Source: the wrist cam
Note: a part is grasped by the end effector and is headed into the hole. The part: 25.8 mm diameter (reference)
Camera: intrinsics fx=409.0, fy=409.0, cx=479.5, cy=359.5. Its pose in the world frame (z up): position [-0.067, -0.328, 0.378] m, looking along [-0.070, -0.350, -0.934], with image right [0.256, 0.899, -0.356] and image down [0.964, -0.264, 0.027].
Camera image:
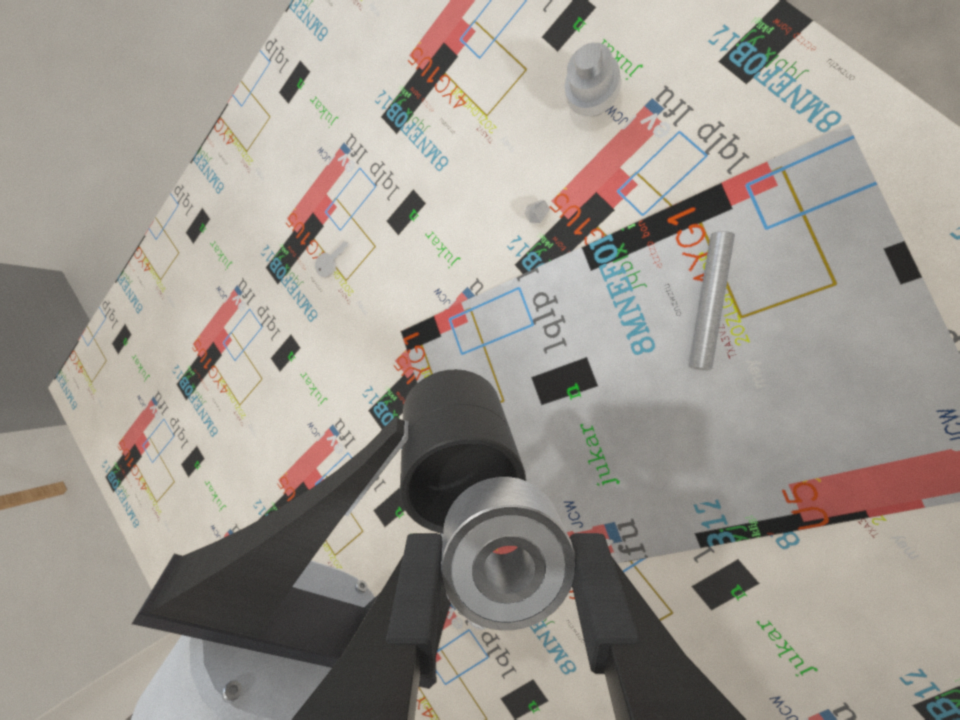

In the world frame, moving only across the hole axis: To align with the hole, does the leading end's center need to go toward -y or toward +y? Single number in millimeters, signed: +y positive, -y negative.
-5.0
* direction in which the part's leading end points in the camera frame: [-0.05, -0.12, 0.99]

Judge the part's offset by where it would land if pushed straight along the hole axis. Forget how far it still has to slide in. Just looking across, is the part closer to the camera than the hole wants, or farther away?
farther away

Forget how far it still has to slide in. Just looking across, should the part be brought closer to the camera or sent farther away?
closer
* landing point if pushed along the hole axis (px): (493, 496)
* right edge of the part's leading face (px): (559, 521)

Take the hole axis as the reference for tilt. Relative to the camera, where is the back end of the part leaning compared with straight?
Toward the camera

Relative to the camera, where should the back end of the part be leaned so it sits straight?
Away from the camera
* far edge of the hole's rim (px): (472, 528)
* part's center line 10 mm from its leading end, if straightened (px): (511, 573)

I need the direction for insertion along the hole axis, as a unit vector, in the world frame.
[-0.52, -0.32, -0.79]
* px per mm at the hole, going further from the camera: 3.1
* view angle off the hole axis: 44 deg
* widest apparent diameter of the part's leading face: 117 px
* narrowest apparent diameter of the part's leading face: 109 px
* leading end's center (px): (502, 533)
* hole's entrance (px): (464, 490)

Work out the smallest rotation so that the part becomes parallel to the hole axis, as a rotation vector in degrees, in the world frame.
[-1, 19, -7]
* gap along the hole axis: 11.1 mm

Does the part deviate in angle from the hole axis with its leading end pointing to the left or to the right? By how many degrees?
right, 2 deg

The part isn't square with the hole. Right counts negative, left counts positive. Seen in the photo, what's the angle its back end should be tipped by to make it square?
-2°
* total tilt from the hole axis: 20 deg
